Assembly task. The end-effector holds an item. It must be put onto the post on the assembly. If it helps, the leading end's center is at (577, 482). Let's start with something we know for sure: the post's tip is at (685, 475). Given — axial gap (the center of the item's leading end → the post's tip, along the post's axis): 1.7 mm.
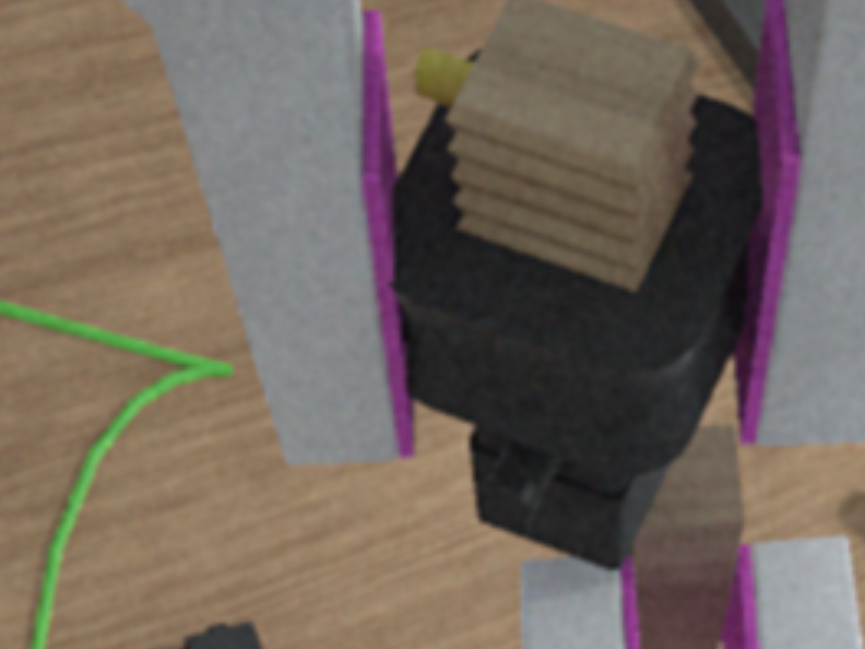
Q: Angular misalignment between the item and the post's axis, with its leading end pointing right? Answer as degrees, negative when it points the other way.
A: 1
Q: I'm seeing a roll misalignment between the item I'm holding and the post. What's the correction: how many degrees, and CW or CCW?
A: 28° CCW
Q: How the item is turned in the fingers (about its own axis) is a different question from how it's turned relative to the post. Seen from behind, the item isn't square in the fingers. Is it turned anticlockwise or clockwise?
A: clockwise
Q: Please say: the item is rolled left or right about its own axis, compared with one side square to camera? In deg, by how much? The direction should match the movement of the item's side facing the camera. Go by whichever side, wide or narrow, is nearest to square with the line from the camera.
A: Left, 24°
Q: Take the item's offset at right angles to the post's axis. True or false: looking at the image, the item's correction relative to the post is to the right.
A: True
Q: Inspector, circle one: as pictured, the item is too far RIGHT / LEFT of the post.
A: Left
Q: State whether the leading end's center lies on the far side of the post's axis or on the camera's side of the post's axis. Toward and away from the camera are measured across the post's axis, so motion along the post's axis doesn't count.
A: Camera's side
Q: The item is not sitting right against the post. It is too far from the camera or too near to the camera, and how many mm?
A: Too near to the camera, by 3 mm.
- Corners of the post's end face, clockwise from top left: (626, 431), (734, 423), (745, 520), (635, 528)
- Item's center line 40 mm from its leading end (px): (573, 121)
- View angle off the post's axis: 35°
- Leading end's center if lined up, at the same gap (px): (686, 464)
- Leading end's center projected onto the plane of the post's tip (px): (576, 493)
